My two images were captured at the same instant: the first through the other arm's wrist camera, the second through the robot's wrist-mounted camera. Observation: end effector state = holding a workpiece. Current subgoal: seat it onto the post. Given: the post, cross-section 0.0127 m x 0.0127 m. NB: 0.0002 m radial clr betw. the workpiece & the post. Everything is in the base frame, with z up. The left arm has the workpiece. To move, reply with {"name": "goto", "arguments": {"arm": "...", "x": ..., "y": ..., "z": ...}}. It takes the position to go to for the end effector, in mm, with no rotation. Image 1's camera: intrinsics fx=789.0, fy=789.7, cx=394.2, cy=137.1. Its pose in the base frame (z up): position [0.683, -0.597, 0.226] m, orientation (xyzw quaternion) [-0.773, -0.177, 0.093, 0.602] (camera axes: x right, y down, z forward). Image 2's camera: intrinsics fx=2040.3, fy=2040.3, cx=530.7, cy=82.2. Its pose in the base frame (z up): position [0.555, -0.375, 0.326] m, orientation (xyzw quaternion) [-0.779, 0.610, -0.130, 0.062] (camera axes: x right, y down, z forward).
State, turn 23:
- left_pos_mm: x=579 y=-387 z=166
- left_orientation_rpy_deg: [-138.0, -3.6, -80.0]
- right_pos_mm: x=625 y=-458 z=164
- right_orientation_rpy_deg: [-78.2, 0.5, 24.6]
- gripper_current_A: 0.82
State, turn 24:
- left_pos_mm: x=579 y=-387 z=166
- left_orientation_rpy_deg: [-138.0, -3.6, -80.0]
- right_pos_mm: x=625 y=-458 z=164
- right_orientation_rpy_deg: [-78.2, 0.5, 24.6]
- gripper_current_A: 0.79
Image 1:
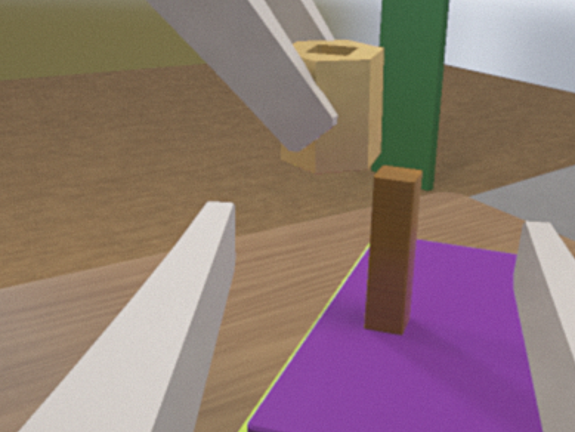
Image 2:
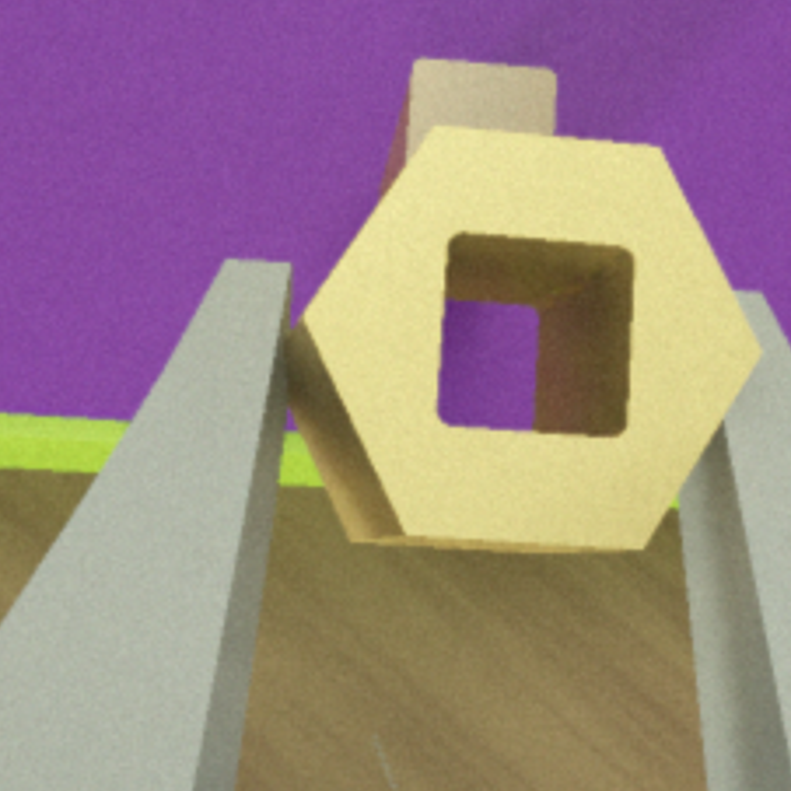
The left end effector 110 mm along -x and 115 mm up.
{"name": "goto", "arguments": {"arm": "left", "x": 469, "y": -387, "z": 281}}
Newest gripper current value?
0.79 A
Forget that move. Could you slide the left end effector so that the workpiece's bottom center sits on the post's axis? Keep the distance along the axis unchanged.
{"name": "goto", "arguments": {"arm": "left", "x": 600, "y": -384, "z": 166}}
